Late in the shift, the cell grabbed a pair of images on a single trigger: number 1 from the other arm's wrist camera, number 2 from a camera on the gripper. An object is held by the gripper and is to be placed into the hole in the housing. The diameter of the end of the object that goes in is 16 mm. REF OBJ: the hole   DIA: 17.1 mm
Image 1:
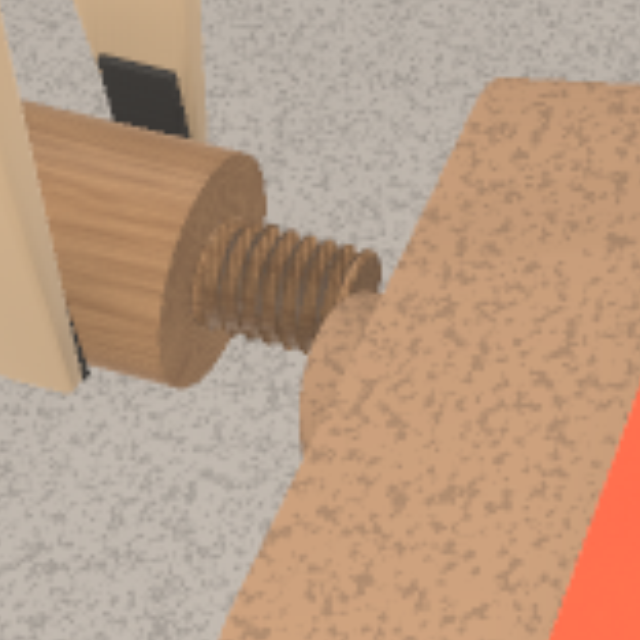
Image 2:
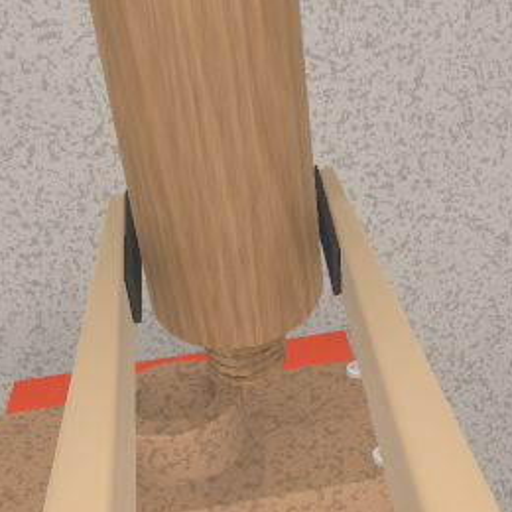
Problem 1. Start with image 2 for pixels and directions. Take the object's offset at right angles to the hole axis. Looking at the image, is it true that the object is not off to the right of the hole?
No

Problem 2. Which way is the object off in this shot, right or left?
It's off to the right.
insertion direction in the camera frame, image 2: [0.10, 0.93, 0.36]

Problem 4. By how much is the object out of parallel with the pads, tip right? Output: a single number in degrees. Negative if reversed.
1
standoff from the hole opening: 5.4 mm
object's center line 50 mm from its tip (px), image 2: (217, 151)
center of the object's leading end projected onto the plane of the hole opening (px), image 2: (250, 380)
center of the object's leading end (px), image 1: (361, 307)
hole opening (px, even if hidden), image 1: (352, 397)
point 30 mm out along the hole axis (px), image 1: (137, 378)
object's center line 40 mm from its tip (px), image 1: (63, 232)
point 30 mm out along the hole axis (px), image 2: (149, 259)

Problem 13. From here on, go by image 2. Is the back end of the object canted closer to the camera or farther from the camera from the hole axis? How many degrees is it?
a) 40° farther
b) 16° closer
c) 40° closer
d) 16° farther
b

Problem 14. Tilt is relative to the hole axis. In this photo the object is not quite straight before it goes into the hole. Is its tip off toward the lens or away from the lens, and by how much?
Away from the lens, 16°

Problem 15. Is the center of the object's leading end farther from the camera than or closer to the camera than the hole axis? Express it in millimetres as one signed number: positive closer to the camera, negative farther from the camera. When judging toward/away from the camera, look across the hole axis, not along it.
-0.2
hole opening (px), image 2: (174, 395)
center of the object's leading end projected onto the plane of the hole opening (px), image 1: (399, 310)
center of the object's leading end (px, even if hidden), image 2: (247, 357)
